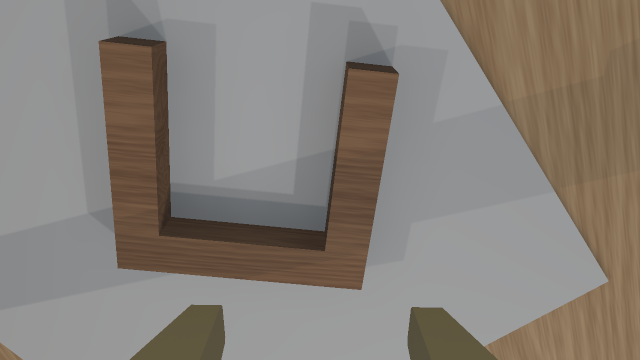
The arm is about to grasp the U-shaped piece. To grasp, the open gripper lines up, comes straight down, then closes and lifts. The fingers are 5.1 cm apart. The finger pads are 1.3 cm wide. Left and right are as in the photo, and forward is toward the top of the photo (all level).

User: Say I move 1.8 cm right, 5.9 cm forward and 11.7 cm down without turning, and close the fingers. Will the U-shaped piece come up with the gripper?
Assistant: No.

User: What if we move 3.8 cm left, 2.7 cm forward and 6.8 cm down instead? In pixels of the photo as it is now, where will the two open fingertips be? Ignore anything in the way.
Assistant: [156, 148] and [286, 150]

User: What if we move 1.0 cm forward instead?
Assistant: [220, 292] and [412, 294]

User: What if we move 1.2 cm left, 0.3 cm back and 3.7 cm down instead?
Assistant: [212, 258] and [356, 260]

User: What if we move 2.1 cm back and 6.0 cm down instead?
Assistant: [256, 263] and [379, 265]
